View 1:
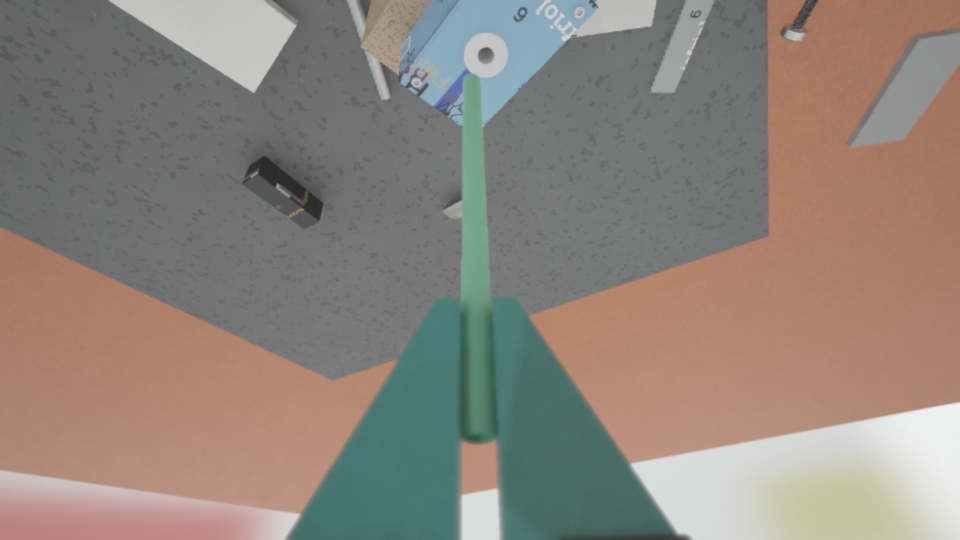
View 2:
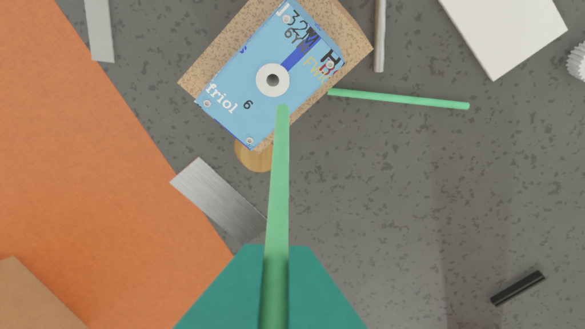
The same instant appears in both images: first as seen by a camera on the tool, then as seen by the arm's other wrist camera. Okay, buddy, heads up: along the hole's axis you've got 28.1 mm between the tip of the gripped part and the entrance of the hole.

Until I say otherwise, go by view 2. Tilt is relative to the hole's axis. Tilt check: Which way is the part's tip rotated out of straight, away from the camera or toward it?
The tip is rotated 1.5° toward the camera.

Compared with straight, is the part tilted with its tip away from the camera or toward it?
It's tilted with its tip toward the camera.

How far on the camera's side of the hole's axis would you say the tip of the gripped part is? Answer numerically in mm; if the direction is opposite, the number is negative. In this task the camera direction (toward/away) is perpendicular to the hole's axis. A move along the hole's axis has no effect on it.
-3.6

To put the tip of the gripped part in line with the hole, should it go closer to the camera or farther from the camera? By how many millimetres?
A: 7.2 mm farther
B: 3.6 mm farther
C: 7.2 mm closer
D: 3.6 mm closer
D

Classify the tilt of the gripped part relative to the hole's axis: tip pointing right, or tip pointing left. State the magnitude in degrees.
2.7° left

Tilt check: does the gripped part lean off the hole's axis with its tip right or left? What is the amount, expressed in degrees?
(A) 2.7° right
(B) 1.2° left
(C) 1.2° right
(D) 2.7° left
D
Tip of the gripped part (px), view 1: [471, 82]
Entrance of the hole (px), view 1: [486, 56]
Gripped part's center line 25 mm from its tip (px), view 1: [472, 121]
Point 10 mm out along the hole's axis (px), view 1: [487, 68]
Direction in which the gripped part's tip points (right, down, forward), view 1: [-0.02, -0.77, 0.64]
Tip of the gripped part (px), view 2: [282, 109]
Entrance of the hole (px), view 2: [272, 80]
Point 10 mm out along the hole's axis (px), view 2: [271, 86]
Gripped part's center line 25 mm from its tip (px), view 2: [281, 134]
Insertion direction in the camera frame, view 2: [0.04, -0.48, 0.88]
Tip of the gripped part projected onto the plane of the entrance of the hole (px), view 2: [285, 90]
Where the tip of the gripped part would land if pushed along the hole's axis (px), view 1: [467, 44]
